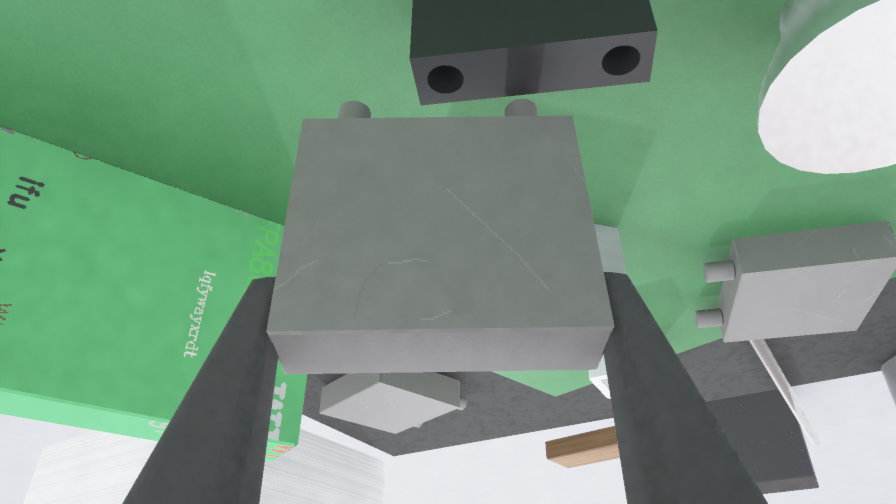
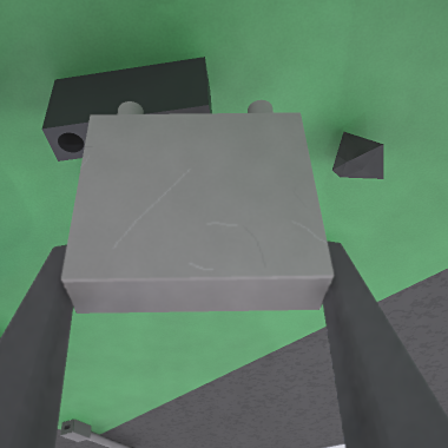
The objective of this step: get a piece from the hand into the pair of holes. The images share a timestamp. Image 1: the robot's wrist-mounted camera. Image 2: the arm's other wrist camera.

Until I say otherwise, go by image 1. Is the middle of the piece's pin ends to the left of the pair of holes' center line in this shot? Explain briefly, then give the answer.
Leading end at (437, 110), pair of holes at (531, 70)
Gap along the axis ≈ 1.5 mm
Pushed straight in, it lands at (437, 105)
Its miss has a component of 95.2 px to the left
Scale that way ≈ 5.11 px/mm
Offset = 95.2 / 5.11 = 18.6 mm
Answer: yes
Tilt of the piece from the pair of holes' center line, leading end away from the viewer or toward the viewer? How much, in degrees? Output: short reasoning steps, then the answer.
If it were straight, the piece would be seen about 44° from end-on
It's seen about 41° from end-on
Its rear end leans 44 - 41 = 3° toward the viewer, so its leading end points away from the viewer
Answer: 3° away
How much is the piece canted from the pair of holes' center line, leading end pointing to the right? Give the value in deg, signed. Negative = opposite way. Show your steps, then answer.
Leading end at (437, 110)
50 mm back along its center line: (440, 326)
If it were straight, that would be at (433, 335)
The difference has a component of 8.2 px to the right
At about 6.38 px/mm, that's 8.2 / 6.38 = 1.3 mm
Its rear end leans asin(1.3 / 50) = 1° that way, so its leading end points to the left
Answer: -1
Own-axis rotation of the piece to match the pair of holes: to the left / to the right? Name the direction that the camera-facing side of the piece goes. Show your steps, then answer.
Across its leading end, its midline runs from (339, 111) to (536, 109)
Matched to the pair of holes, that would run from (342, 122) to (536, 98)
So it's rolled about 8° to the right
Answer: left
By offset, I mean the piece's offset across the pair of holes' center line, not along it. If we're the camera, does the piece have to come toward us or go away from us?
toward us
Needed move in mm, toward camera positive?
7.5 mm
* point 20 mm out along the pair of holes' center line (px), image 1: (539, 148)
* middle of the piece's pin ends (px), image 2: (195, 109)
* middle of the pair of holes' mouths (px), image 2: (129, 134)
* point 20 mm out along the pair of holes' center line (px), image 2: (125, 187)
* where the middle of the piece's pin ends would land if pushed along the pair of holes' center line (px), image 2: (195, 105)
